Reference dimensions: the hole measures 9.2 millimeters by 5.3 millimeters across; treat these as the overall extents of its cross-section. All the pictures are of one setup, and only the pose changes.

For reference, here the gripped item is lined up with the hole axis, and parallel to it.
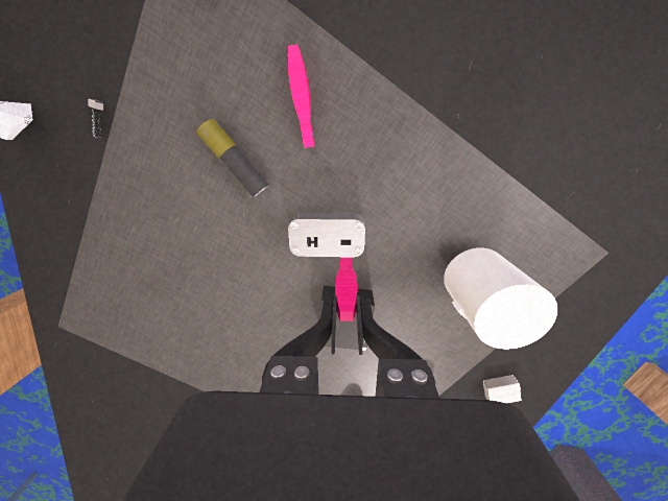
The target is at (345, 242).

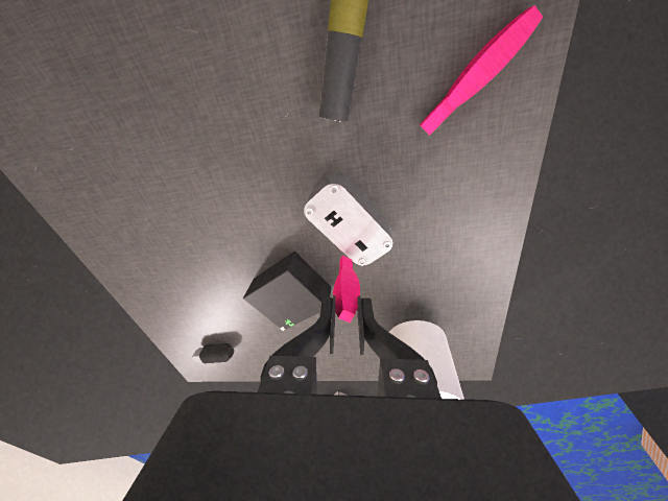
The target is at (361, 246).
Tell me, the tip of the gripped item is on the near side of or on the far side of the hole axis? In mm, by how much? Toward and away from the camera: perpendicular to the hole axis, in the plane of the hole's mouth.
11.4 mm to the far side
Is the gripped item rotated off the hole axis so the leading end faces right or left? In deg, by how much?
4° left
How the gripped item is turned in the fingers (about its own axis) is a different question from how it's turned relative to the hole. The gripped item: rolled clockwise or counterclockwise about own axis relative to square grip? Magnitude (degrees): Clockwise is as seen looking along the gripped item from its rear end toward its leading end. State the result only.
25° clockwise
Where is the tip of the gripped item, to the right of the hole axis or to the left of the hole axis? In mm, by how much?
10.5 mm left
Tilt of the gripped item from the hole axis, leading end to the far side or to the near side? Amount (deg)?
11° to the far side
